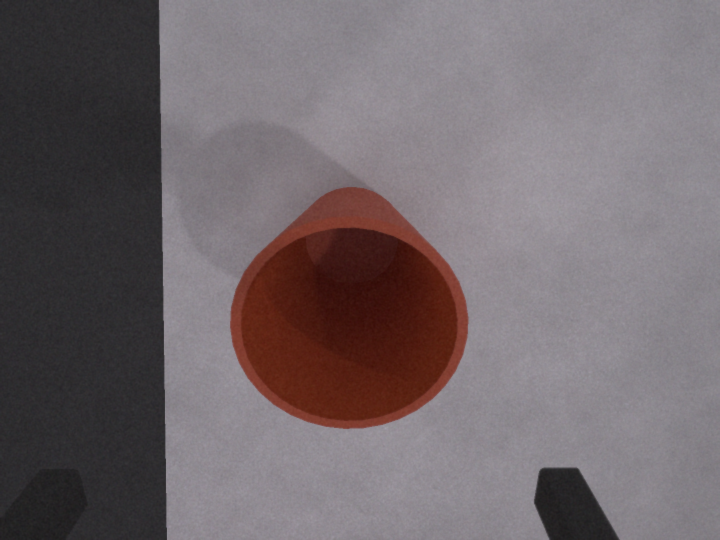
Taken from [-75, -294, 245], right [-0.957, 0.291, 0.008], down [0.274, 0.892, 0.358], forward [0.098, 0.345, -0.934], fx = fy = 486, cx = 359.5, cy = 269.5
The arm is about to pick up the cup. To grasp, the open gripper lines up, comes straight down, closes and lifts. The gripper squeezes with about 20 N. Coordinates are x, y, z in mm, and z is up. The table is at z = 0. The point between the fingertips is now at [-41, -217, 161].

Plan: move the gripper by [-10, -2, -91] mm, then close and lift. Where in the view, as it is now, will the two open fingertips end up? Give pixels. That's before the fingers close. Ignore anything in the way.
[226, 298] and [481, 298]

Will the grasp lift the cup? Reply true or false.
true
